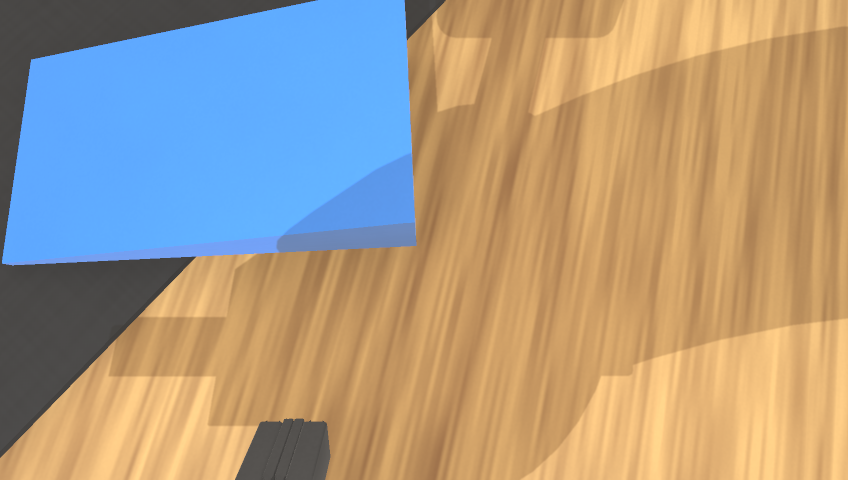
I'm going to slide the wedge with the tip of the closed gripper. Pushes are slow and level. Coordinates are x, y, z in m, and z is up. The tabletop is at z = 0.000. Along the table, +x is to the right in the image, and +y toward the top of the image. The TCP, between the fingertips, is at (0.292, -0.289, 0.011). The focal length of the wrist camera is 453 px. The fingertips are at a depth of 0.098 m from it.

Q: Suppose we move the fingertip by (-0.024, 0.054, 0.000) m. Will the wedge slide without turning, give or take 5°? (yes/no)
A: no

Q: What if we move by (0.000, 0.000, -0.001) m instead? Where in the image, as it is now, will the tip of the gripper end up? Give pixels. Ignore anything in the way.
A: (297, 435)

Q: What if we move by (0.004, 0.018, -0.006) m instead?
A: (324, 349)
